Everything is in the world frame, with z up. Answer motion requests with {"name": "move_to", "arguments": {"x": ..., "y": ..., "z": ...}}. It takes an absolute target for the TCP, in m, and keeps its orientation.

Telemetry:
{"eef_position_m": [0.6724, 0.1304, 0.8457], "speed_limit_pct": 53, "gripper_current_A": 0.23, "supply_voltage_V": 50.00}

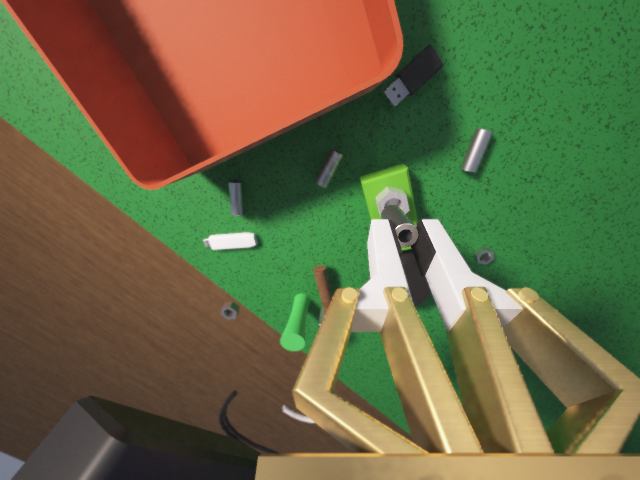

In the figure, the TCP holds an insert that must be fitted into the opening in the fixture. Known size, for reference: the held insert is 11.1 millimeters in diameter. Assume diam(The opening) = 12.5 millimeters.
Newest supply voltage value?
50.00 V

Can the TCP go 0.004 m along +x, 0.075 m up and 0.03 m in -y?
{"name": "move_to", "arguments": {"x": 0.6764, "y": 0.1004, "z": 0.9207}}
